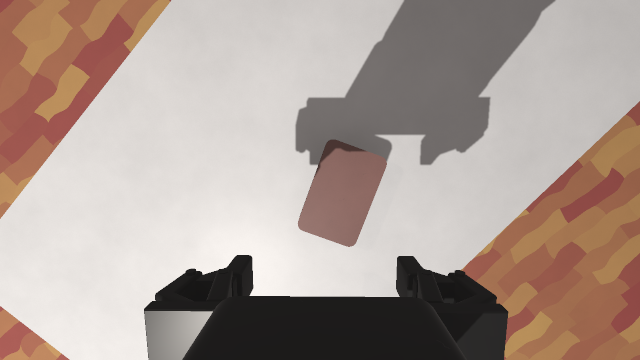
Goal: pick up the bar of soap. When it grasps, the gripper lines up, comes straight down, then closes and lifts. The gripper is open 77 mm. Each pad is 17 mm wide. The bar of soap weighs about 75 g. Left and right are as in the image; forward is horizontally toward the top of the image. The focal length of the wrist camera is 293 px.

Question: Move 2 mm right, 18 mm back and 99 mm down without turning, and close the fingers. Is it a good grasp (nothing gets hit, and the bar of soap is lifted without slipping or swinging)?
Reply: No.

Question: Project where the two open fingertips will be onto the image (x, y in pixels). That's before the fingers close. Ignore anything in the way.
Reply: [283, 241] and [370, 241]

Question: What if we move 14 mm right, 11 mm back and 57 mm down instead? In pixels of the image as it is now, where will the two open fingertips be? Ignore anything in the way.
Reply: [290, 251] and [395, 252]

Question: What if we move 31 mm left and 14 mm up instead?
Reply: [183, 284] and [338, 285]
